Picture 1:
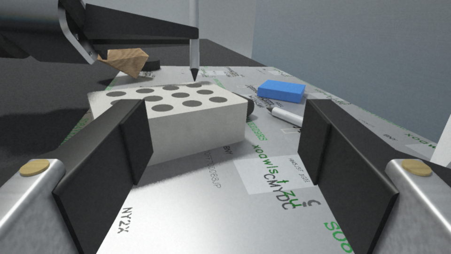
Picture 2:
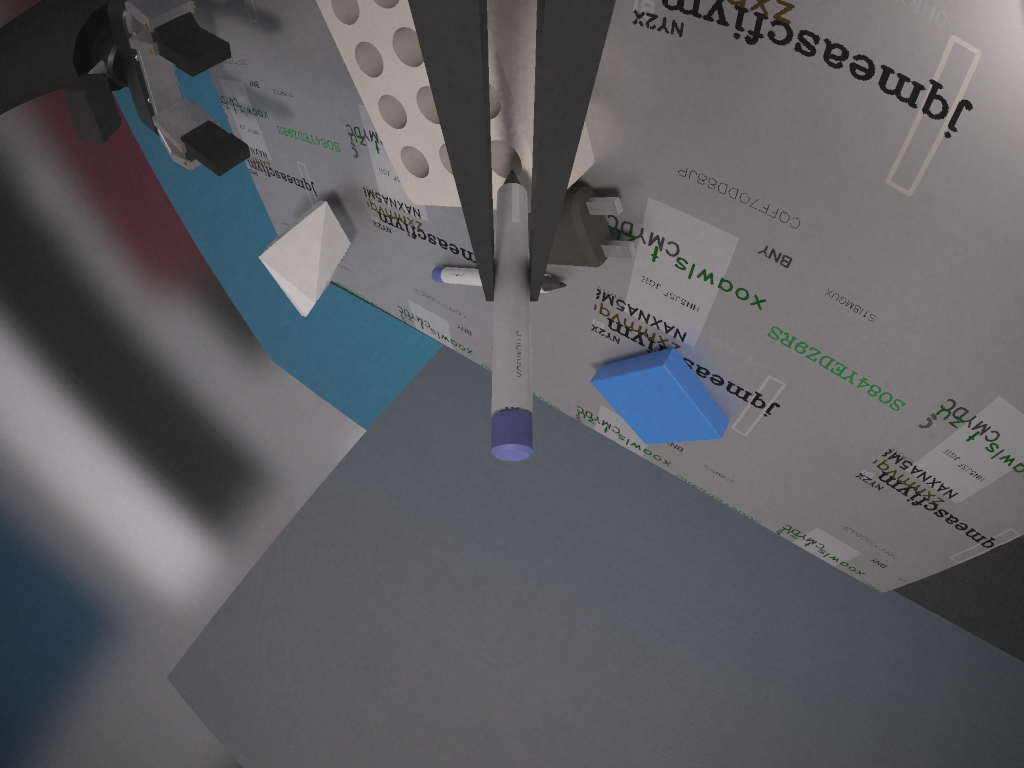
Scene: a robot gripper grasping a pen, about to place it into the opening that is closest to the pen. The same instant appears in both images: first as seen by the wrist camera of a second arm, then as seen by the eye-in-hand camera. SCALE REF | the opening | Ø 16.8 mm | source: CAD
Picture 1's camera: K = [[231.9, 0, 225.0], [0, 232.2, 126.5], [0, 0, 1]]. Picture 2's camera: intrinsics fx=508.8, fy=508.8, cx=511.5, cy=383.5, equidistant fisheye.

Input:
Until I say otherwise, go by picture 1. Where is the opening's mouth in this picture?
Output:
(193, 85)
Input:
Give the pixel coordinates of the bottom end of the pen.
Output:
(194, 81)
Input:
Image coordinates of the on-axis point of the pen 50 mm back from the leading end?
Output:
(194, 38)
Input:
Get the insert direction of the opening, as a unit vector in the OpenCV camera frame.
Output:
[-0.05, 0.91, 0.42]
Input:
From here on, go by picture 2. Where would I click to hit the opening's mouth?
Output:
(502, 159)
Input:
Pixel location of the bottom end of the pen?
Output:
(512, 171)
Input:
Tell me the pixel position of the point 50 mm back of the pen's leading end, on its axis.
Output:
(512, 273)
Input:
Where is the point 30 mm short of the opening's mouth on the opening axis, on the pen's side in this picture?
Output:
(451, 201)
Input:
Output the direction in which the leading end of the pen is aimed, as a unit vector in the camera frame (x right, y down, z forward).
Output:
[0.00, -0.88, 0.47]
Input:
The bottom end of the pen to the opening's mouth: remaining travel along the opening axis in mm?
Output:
3 mm
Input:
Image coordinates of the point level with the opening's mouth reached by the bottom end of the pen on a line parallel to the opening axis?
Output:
(516, 167)
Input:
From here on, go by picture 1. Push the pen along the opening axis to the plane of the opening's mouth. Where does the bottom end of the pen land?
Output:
(194, 84)
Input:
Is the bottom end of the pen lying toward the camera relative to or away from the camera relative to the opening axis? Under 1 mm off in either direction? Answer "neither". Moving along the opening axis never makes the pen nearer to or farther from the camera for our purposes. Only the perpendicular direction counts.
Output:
Away
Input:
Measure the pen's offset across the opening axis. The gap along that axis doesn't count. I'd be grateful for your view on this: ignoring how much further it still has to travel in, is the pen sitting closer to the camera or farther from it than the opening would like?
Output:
farther
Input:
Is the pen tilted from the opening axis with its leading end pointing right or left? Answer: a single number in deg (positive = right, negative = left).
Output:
0
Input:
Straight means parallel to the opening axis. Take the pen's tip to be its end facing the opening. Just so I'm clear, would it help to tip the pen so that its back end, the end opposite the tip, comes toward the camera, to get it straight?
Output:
Yes
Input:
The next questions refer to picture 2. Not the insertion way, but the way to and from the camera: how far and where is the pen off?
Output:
3 mm too close to the camera
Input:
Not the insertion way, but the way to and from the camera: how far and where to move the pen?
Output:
3 mm farther from the camera
